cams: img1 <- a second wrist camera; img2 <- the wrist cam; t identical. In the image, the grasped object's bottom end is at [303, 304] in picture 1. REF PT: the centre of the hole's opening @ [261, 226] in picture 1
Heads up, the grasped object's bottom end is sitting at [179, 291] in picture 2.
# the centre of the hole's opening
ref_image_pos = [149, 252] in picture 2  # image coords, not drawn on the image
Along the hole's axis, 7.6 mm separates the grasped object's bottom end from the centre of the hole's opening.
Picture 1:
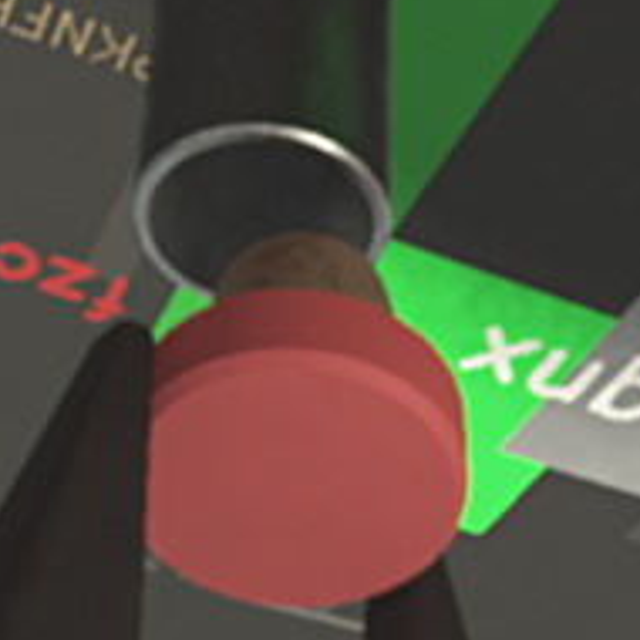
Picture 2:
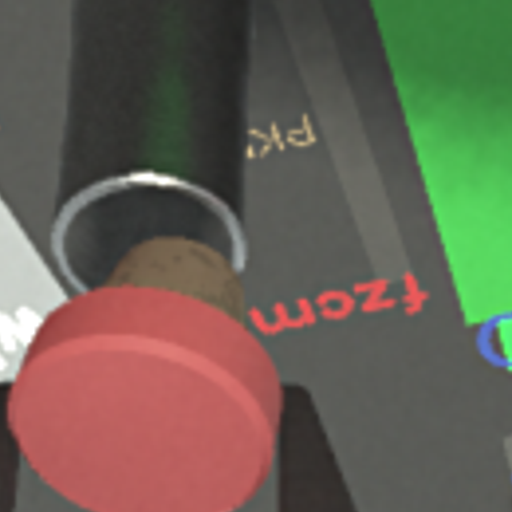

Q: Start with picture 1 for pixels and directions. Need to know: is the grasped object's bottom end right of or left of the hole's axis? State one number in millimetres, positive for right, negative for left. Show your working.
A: Leading end at [303, 304], hole at [261, 226]
Gap along the axis ≈ 7.6 mm
Pushed straight in, it lands at [306, 238]
Its miss has a component of 45.7 px right
Scale that way ≈ 11.42 px/mm
Offset = 45.7 / 11.42 = 4.0 mm
Answer: 4.0
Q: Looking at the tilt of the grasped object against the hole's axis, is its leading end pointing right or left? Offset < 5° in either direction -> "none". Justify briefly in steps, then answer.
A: Leading end at [303, 304]
20 mm back along its center line: [294, 462]
If it were straight, that would be at [296, 495]
The difference has a component of 3.3 px left
At about 12.71 px/mm, that's 3.3 / 12.71 = 0.3 mm
Its tail end leans asin(0.3 / 20) = 1° that way, so its leading end points right
Answer: none
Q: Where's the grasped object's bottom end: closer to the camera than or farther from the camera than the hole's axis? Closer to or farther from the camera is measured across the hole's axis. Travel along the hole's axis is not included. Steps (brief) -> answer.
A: Picture 1: leading end at [303, 304], hole at [261, 226]
Picture 2: leading end at [179, 291], hole at [149, 252]
Let g be the gap along the axis, d the offset away from picture 1's camera, and s the offset to the right in picture 1
s ≈ 4.0 mm
In picture 1 it looks 6.3 mm out along the axis: 0.72 g + 0.69 d - 0.01 s = 6.3
In picture 2 it looks 3.6 mm across the axis (right is positive): 0.73 d + 0.69 s = 3.6
Solving: g = 7.7 mm, d = 1.2 mm
Answer: farther
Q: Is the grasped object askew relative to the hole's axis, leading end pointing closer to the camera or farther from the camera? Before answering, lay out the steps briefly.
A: Leading end at [303, 304]
20 mm back along its center line: [294, 462]
If it were straight, that would be at [296, 495]
The difference has a component of 29.3 px closer to the camera
At about 7.4 px/mm, that's 29.3 / 7.4 = 4.0 mm
Its tail end leans asin(4.0 / 20) = 12° that way, so its leading end points farther from the camera
Answer: farther
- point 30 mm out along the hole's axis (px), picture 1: [244, 509]
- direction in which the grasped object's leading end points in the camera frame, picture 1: [0.01, -0.73, 0.68]
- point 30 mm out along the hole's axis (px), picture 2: [136, 465]
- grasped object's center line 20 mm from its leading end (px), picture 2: [145, 417]
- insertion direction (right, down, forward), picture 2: [0.01, -0.85, 0.53]
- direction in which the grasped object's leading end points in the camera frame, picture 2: [0.15, -0.76, 0.63]
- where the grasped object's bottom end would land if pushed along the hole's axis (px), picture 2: [181, 241]
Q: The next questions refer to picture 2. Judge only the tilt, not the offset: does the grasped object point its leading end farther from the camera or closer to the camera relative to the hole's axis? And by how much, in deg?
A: farther, 8°
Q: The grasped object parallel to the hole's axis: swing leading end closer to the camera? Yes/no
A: yes
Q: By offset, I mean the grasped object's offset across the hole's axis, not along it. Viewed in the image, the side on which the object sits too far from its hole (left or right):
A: Right
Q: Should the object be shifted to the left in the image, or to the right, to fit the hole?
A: It should be shifted to the left.
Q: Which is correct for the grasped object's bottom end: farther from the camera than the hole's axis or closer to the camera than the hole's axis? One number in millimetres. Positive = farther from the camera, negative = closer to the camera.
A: -2.0
